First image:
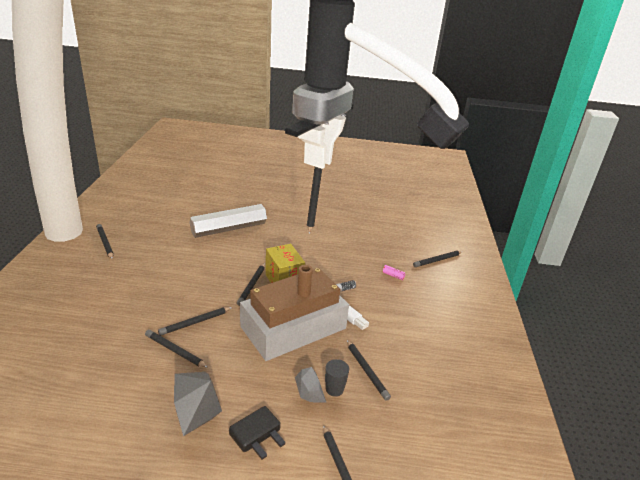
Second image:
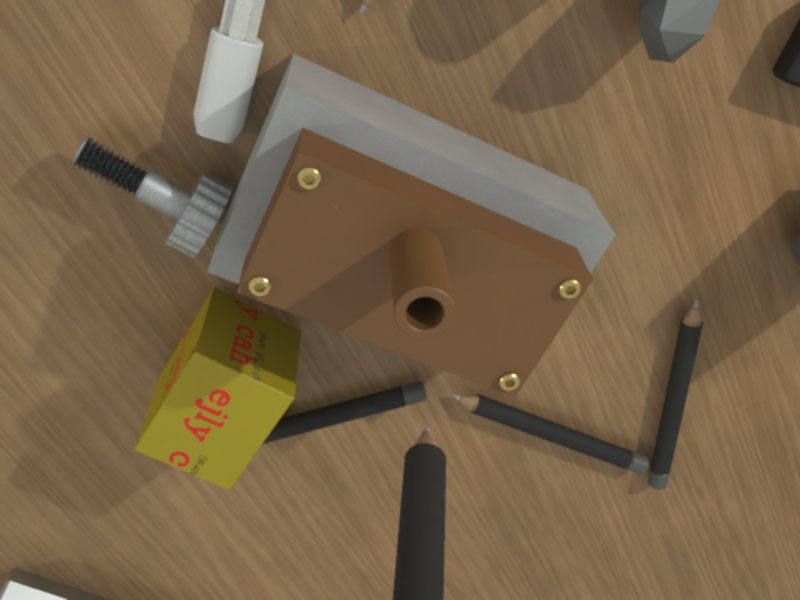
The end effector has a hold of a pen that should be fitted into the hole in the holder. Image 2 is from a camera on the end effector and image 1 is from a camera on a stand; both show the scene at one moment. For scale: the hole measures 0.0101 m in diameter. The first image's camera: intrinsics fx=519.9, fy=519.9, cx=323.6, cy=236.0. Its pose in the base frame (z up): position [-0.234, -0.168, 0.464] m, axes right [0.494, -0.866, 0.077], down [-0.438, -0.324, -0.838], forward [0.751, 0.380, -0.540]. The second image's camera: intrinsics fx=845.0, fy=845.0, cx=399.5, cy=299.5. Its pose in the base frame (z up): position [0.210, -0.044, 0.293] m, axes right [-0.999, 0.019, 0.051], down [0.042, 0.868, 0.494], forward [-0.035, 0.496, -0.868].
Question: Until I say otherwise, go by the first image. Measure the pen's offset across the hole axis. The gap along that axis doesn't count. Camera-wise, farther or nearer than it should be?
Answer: Farther
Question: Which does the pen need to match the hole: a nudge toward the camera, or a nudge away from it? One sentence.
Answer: It needs a nudge toward the camera.
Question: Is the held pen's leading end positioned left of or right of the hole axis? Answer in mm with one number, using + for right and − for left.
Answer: 1
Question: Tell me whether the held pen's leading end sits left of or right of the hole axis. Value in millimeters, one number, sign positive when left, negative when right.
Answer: -1
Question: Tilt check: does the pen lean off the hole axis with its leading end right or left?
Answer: Left
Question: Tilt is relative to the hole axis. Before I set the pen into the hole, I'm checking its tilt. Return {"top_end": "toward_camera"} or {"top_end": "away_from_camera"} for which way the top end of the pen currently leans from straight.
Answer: {"top_end": "away_from_camera"}
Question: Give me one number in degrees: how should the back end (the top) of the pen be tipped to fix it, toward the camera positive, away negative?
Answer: +5°
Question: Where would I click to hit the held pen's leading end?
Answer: (309, 233)
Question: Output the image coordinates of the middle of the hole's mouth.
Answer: (305, 268)
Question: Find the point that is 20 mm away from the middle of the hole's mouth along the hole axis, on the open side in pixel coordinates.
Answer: (306, 254)
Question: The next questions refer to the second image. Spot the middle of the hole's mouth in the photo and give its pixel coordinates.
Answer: (424, 314)
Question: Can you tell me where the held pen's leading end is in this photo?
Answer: (427, 428)
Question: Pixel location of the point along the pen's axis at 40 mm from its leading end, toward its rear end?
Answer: (419, 571)
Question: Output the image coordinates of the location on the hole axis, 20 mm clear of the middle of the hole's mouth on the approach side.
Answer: (431, 356)
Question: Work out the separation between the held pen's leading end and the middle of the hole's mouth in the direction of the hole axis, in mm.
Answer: 47 mm
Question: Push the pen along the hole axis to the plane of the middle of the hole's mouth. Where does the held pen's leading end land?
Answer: (412, 316)
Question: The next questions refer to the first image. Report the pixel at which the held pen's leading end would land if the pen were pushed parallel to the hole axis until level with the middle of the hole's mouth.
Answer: (306, 267)
